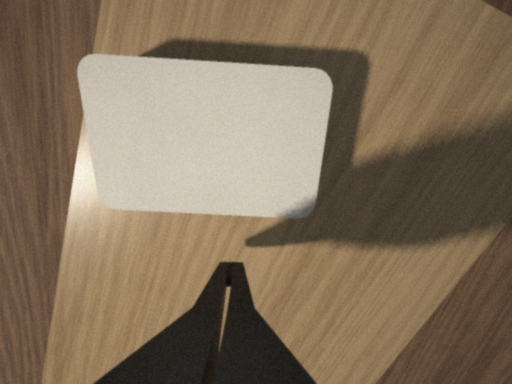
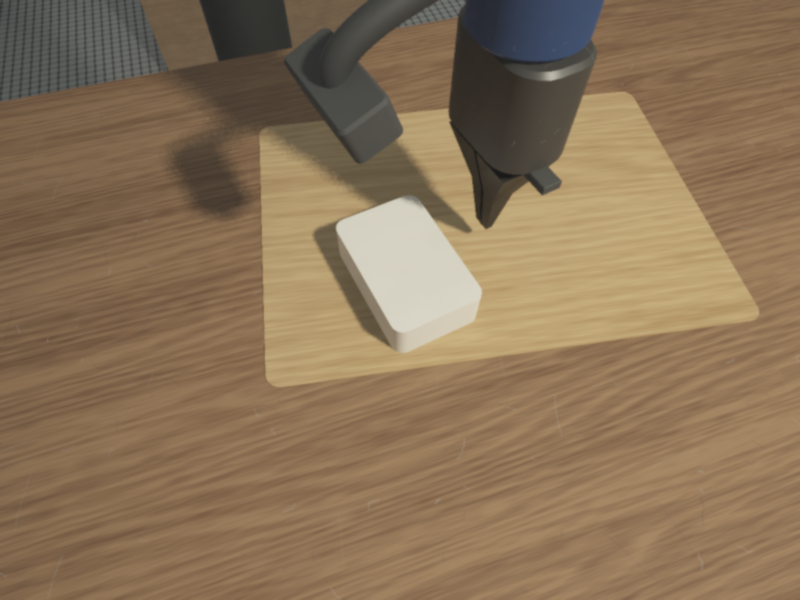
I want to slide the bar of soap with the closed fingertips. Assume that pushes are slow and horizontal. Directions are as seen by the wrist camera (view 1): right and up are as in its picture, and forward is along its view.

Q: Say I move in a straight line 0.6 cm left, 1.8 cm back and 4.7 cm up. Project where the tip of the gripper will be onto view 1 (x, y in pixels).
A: [215, 174]

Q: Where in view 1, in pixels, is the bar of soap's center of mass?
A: [212, 139]

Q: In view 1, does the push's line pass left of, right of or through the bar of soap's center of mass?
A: Through it

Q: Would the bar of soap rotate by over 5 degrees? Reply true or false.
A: false
